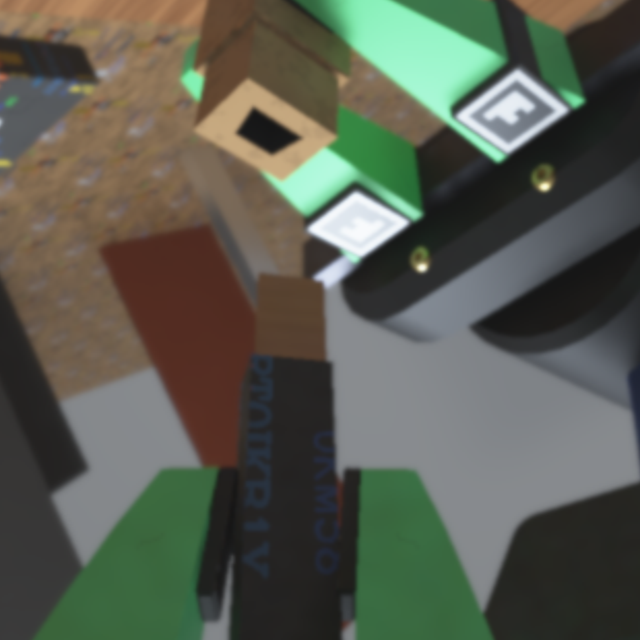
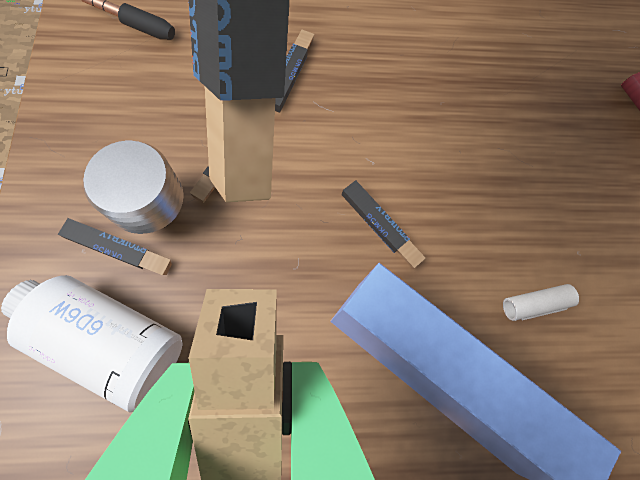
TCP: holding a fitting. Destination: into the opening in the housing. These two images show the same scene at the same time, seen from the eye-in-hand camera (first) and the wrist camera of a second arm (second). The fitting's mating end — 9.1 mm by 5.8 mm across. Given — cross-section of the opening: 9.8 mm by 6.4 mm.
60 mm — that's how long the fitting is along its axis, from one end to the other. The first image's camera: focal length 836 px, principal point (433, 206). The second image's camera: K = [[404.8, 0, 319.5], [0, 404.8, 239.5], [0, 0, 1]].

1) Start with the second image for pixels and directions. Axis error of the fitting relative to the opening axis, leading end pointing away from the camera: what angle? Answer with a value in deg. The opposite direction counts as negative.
2
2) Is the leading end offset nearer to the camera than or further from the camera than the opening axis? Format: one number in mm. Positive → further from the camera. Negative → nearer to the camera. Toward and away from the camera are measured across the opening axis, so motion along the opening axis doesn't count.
-4.8
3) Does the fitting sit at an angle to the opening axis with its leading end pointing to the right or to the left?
Left
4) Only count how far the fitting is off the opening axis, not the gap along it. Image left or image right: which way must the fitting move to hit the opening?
Image left
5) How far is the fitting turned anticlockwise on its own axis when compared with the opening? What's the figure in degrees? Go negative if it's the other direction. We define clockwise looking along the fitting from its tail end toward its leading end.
27
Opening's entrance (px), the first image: (266, 133)
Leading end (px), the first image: (287, 288)
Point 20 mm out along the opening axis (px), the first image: (256, 228)
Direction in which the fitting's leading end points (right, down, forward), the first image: [-0.11, -0.72, 0.68]
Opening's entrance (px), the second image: (237, 320)
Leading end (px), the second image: (237, 188)
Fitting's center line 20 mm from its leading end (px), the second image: (236, 26)
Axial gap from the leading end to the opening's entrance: 29.8 mm
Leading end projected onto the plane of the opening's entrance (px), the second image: (246, 338)
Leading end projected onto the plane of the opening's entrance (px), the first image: (297, 140)
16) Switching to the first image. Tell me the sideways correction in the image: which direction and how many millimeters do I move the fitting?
Left, 5.0 mm
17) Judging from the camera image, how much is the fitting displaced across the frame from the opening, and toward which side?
5.0 mm toward the right
